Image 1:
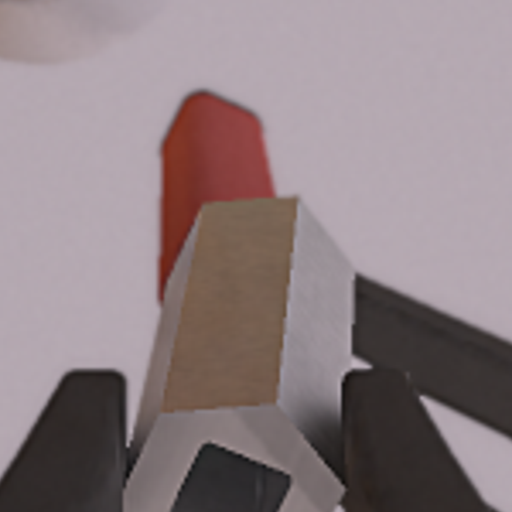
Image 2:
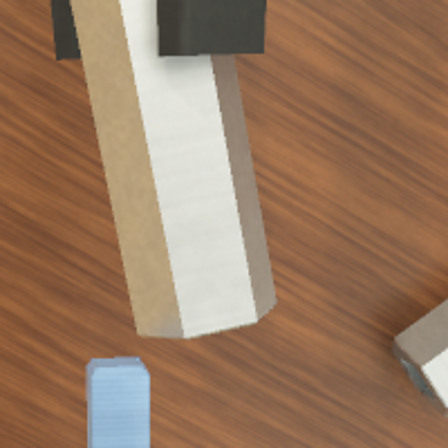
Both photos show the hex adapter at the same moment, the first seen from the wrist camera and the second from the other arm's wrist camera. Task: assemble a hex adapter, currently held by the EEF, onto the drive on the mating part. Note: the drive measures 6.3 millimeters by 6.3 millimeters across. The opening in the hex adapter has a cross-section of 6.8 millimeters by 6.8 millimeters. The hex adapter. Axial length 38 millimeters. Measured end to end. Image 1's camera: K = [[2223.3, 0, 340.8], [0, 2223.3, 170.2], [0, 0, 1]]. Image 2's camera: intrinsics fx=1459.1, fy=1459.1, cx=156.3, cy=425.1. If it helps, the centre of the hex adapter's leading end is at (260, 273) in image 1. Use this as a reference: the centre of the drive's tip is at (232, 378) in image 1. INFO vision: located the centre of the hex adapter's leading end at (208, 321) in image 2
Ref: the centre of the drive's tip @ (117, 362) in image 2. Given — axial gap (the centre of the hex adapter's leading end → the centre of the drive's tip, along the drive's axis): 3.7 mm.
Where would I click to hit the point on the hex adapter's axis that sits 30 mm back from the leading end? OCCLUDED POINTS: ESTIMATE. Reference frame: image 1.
(237, 444)
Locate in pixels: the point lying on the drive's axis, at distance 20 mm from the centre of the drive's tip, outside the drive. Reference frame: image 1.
(239, 455)
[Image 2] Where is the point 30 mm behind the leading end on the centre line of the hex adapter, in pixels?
(155, 41)
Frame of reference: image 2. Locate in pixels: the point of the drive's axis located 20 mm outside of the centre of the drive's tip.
(115, 173)
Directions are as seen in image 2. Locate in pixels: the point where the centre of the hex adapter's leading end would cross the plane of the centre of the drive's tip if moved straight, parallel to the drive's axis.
(207, 354)
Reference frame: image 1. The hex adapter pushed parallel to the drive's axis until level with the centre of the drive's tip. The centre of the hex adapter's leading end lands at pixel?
(259, 262)
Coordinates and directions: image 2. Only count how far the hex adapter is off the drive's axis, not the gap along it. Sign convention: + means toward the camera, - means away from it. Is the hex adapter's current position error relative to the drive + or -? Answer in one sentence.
The error is -.
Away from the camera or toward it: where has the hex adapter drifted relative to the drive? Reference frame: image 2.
Away from it
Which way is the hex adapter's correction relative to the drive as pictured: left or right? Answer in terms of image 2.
Left
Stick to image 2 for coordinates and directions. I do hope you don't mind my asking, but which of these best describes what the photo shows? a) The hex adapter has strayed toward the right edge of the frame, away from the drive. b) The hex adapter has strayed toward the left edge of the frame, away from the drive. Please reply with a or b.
a
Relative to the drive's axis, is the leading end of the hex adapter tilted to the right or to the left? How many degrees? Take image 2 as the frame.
Right, 10.7°
